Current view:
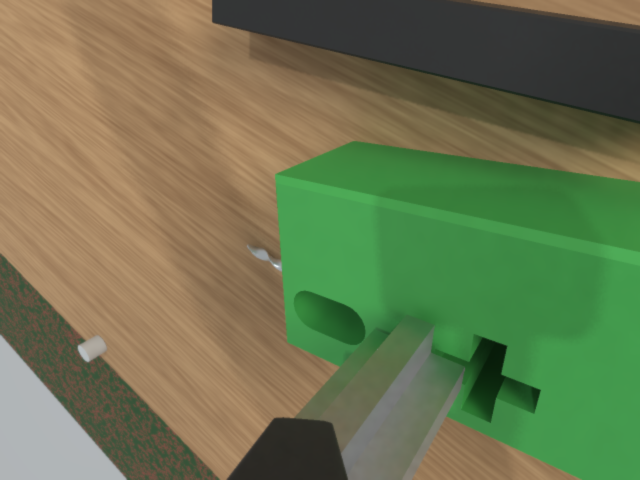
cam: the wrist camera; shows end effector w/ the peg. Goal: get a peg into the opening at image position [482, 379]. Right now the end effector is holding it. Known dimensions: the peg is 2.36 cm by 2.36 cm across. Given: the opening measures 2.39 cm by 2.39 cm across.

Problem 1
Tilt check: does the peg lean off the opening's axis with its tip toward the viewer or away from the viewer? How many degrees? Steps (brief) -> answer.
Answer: If it were straight, the peg would be seen about 45° from end-on
It's seen about 45° from end-on
Its tail end leans 45 - 45 = 0°
Answer: 0 degrees
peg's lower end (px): (417,355)
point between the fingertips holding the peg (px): (305,475)
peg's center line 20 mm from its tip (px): (379,408)
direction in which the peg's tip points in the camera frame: [0.57, -0.39, 0.72]
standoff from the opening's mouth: 1.6 mm
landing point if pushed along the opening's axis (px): (420,351)
